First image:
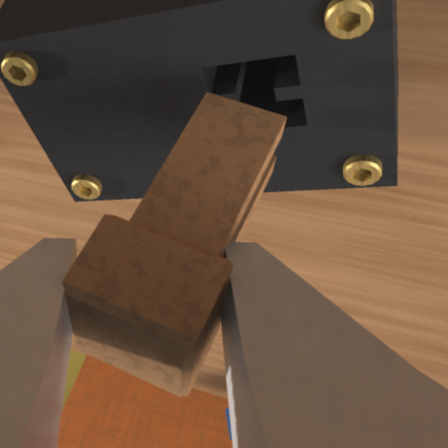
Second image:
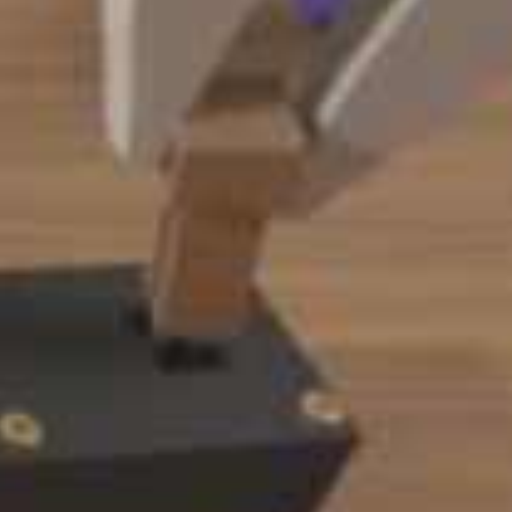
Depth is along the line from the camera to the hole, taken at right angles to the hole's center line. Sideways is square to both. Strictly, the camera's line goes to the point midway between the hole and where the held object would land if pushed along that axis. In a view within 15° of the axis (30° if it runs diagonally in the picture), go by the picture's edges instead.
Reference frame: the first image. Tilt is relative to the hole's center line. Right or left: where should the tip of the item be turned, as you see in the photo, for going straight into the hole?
left

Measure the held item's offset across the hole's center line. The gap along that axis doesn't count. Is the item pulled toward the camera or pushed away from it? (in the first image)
pushed

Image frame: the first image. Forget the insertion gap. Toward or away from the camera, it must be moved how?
Toward the camera

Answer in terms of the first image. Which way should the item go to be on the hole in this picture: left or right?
right

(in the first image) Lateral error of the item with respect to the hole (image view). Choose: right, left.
Left

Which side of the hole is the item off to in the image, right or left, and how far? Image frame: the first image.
Left, 1.2 mm

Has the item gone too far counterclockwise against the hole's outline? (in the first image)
No

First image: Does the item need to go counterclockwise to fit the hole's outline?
Yes

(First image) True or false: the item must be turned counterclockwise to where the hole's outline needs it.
True
